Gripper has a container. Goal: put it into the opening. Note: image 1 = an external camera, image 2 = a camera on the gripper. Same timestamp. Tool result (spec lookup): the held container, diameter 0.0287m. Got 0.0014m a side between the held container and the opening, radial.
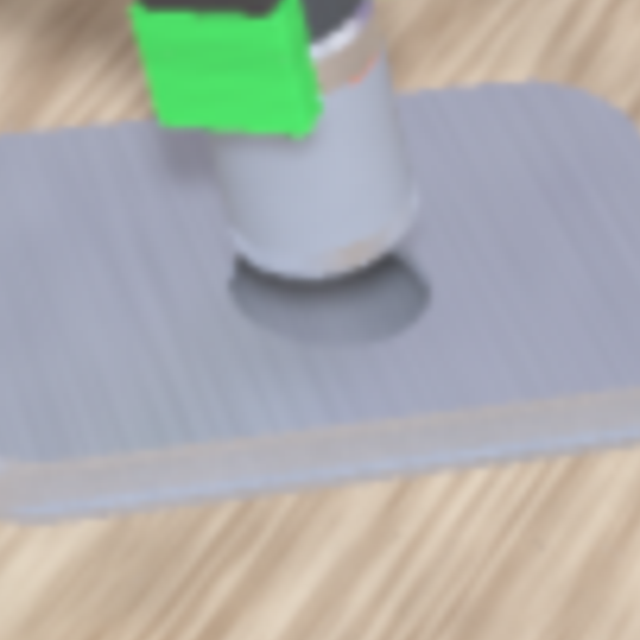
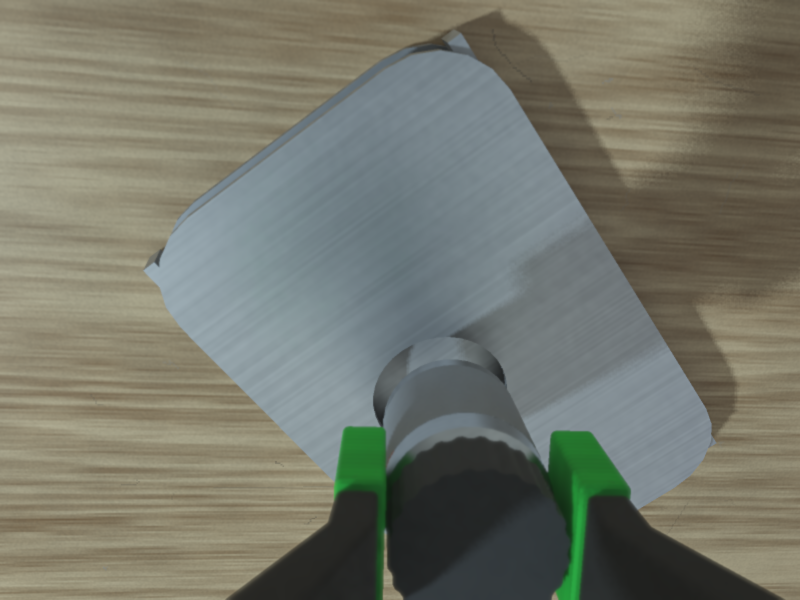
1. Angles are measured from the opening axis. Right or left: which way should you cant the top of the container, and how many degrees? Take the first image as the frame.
Right, 14.3 degrees
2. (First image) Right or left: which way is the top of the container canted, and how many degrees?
Left, 14.3 degrees
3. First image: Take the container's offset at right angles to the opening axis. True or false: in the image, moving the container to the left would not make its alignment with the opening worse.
False
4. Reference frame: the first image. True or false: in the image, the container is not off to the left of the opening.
False
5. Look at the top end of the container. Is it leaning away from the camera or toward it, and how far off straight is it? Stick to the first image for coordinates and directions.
Toward the camera, 2.2 degrees
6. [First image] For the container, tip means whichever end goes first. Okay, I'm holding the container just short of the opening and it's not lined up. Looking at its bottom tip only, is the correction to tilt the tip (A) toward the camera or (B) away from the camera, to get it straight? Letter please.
A
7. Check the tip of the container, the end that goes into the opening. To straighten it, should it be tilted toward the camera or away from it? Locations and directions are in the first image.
Toward the camera
